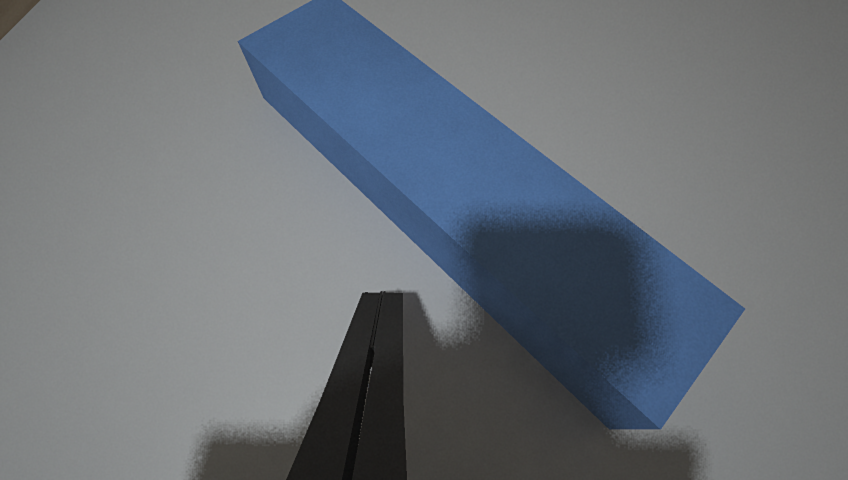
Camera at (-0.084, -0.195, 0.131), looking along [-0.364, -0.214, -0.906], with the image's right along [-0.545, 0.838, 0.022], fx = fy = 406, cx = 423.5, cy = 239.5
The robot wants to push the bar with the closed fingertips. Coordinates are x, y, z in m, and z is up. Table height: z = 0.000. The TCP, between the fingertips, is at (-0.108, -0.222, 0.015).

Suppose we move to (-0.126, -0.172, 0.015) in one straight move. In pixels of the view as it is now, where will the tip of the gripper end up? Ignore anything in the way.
(563, 341)

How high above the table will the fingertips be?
0.015 m

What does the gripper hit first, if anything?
The bar

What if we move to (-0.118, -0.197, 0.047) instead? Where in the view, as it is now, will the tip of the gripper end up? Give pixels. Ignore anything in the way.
(493, 279)
